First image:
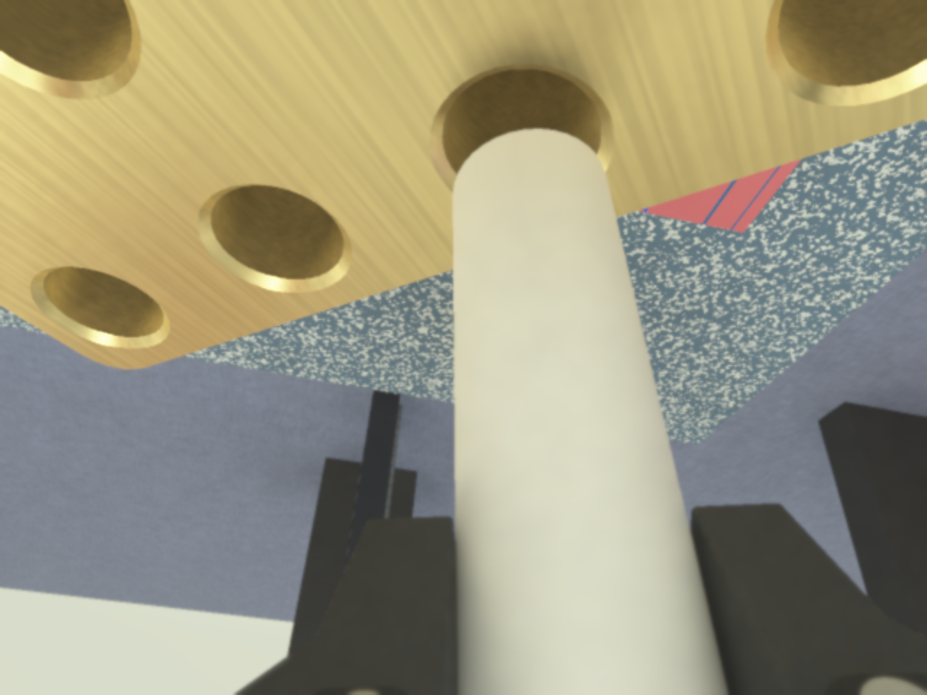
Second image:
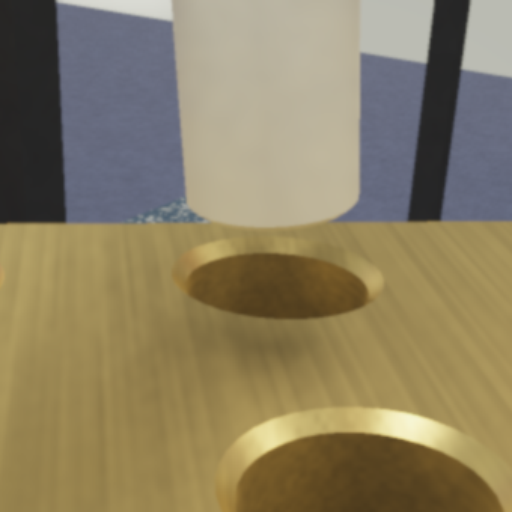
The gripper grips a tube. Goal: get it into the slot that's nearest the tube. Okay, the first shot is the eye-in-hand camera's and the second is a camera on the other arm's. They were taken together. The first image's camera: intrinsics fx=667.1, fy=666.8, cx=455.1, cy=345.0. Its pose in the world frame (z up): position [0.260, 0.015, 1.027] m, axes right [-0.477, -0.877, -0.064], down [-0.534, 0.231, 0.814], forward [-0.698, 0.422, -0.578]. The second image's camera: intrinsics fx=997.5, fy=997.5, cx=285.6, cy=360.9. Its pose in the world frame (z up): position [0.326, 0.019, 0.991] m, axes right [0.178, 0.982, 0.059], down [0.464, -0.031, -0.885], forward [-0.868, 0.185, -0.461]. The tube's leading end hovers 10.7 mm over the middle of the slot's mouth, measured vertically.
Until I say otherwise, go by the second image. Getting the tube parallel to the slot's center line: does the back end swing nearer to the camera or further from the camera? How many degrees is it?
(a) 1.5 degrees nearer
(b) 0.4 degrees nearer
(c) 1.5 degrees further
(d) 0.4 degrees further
c
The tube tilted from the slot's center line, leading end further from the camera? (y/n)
Yes
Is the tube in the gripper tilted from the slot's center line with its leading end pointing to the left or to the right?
Right
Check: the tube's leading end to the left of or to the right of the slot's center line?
Left
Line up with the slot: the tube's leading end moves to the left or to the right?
Right
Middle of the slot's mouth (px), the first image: (520,148)
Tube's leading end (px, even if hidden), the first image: (528,191)
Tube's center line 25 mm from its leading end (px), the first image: (542,310)
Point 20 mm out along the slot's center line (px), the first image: (519,234)
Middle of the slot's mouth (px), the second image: (278,274)
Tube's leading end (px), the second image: (273,202)
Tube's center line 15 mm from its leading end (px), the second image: (269,95)
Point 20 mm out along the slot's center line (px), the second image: (286,137)
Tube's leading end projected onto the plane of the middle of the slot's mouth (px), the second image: (269,272)
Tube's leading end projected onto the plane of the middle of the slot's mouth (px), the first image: (528,148)
